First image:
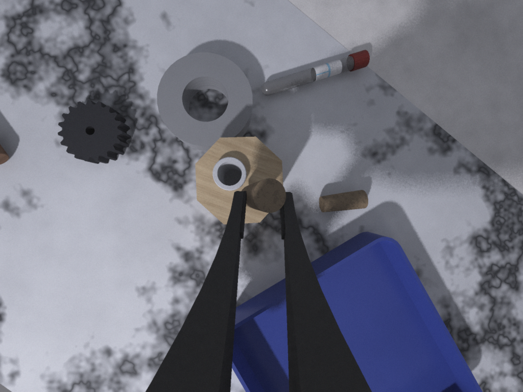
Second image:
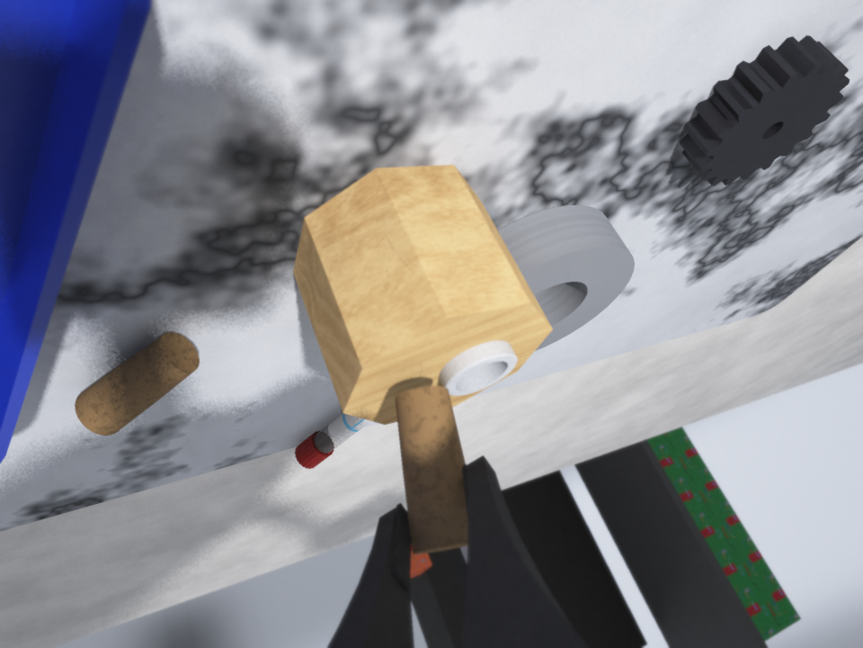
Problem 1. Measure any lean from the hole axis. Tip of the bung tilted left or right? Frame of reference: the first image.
Left

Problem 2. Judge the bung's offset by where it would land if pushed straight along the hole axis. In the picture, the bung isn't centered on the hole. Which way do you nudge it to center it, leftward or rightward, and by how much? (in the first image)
Leftward, 12.3 mm

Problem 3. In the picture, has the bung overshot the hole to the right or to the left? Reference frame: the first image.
It has overshot to the right.

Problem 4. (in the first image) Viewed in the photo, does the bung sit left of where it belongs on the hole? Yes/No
No

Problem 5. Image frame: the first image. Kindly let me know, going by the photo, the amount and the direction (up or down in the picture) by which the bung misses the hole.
Down, 13.0 mm

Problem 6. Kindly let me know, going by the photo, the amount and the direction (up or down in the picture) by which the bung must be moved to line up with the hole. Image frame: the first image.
Up, 13.0 mm
